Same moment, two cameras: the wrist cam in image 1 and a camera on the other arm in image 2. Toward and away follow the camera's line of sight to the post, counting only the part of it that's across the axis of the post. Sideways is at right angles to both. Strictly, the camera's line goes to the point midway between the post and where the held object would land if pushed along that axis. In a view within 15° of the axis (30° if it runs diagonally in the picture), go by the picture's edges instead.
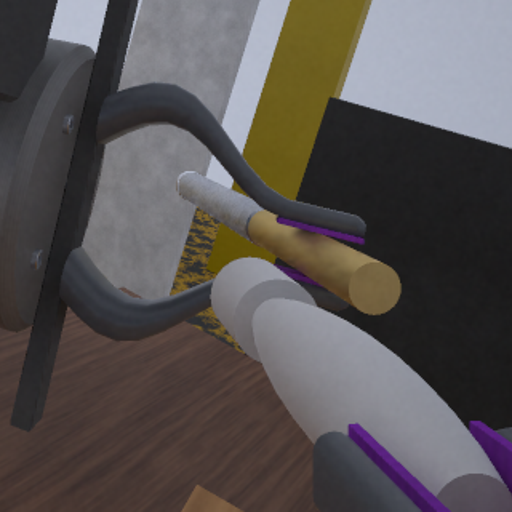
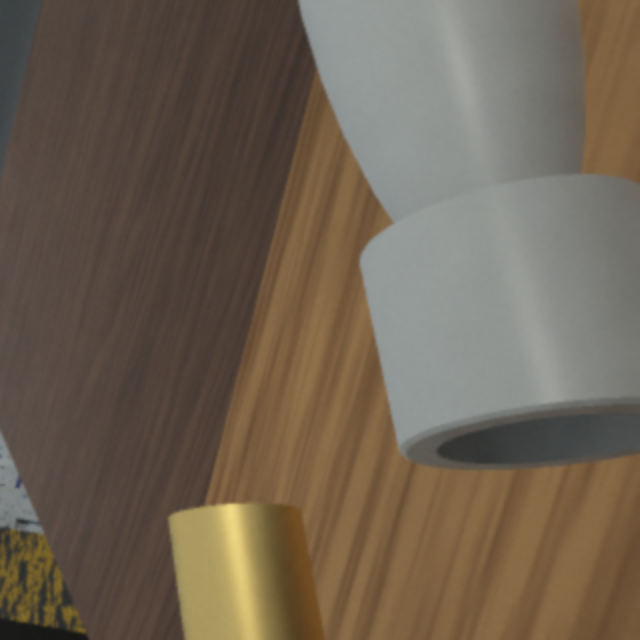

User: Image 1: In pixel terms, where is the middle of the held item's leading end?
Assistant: (248,295)
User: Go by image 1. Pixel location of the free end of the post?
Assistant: (374,288)
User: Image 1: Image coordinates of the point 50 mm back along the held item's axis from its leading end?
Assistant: (379,423)
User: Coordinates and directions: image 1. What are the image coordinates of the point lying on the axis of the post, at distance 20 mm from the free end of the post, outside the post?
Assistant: (434,321)
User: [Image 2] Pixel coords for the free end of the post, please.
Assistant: (232,515)
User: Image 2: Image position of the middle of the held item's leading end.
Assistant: (549,441)
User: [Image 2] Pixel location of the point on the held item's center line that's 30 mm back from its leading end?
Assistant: (445,62)
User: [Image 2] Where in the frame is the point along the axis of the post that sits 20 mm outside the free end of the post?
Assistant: (200,314)
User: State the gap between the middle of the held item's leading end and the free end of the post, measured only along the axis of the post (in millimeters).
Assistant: 0.4 mm
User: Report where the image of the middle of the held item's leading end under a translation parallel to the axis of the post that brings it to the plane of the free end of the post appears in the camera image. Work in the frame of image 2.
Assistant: (550,446)
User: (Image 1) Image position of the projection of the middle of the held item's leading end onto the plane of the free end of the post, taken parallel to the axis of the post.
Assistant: (248,294)
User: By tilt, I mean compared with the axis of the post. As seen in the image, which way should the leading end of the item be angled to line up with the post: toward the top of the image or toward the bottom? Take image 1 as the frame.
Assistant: bottom
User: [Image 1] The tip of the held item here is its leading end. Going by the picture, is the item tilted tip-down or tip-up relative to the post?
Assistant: tip-up
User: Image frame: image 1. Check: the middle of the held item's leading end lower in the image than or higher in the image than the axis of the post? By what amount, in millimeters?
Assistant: Lower, 1.0 mm
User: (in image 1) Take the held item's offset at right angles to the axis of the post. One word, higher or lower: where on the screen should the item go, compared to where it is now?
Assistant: higher
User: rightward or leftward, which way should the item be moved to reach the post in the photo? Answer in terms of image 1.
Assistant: rightward
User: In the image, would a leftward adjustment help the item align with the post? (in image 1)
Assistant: No
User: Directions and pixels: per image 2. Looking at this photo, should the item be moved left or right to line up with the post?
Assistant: It should be moved left.
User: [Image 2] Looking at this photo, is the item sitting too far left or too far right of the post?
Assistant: It's sitting too far right.
